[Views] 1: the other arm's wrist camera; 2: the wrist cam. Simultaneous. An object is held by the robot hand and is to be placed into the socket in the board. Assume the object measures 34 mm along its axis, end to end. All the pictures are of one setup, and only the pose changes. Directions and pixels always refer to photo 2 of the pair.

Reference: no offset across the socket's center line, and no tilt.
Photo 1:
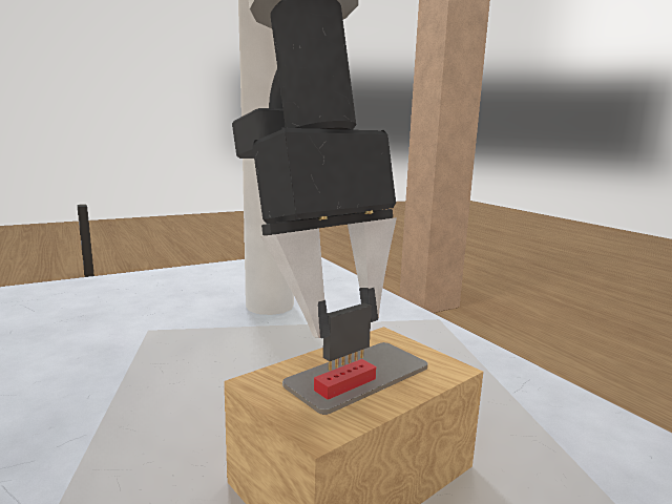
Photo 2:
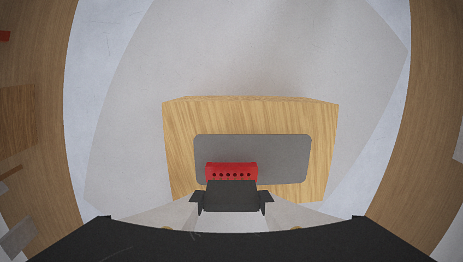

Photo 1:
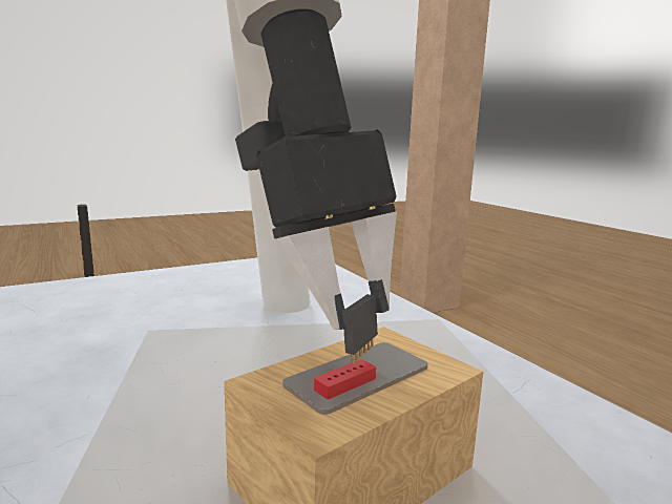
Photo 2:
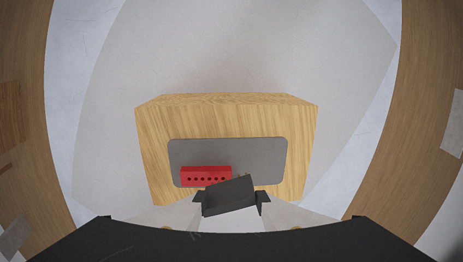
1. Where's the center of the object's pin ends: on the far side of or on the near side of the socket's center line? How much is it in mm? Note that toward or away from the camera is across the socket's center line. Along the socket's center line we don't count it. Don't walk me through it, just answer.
4.0 mm to the near side
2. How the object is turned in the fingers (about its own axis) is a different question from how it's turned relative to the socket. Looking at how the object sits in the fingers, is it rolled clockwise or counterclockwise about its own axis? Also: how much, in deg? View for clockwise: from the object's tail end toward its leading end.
19 degrees counterclockwise
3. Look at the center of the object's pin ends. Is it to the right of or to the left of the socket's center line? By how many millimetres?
16.8 mm right
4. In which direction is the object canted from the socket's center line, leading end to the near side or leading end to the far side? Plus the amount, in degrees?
5 degrees to the far side
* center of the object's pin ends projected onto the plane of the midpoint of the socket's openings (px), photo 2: (228,174)

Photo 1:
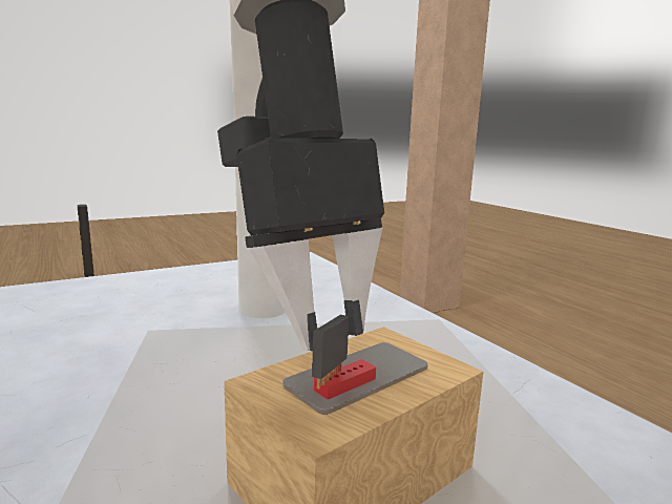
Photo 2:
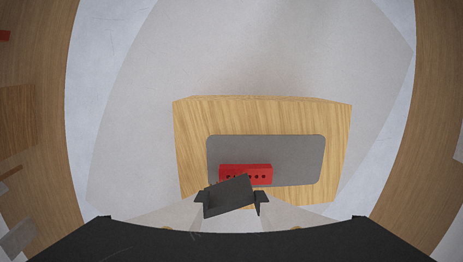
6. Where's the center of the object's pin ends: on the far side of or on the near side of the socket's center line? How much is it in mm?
0.4 mm to the far side
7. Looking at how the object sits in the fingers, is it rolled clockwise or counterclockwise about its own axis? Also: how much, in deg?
22 degrees counterclockwise
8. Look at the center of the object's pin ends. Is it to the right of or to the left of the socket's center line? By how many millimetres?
13.8 mm left
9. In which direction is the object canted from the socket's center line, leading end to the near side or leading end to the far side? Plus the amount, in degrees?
1 degree to the far side
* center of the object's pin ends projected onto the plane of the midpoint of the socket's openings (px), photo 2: (226,178)

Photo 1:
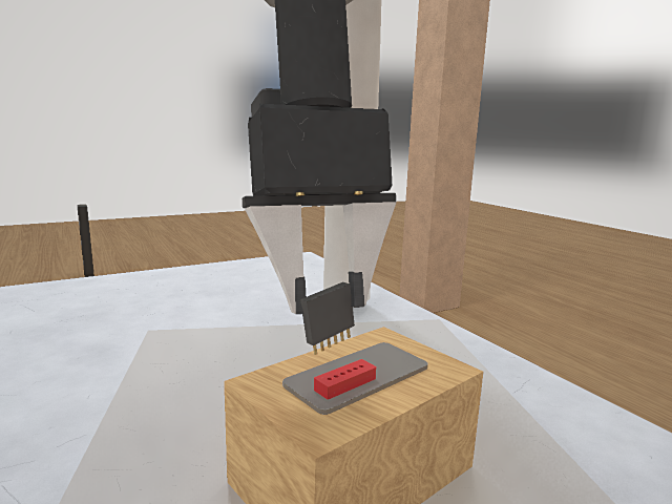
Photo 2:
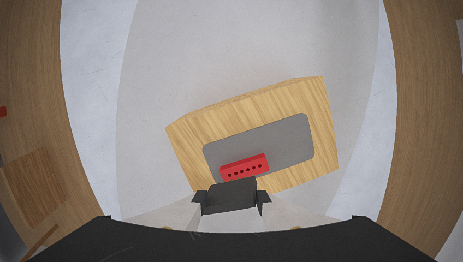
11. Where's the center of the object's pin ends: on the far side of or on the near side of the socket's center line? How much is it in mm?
2.9 mm to the near side
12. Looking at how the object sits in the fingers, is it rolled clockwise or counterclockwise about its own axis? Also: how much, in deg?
18 degrees counterclockwise
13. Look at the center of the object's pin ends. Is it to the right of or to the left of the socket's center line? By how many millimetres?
7.9 mm left
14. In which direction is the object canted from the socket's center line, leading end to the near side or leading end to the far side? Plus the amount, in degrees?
2 degrees to the far side
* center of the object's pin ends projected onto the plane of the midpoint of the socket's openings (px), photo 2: (234,168)

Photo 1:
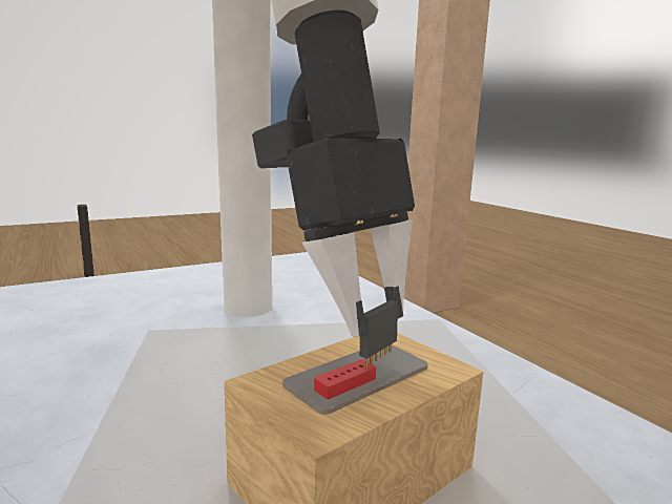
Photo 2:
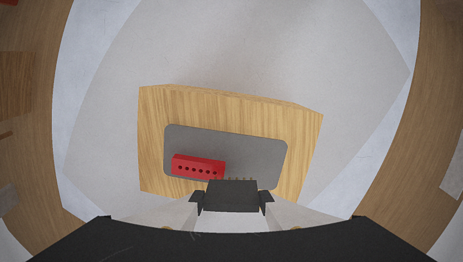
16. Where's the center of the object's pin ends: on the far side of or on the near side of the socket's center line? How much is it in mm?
0.4 mm to the far side
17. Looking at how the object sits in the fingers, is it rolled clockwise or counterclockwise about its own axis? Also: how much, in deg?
0 degrees
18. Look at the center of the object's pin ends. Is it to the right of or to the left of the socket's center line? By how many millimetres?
26.2 mm right
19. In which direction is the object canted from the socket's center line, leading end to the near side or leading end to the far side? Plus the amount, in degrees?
0 degrees
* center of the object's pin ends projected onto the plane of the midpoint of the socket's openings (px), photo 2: (233,177)
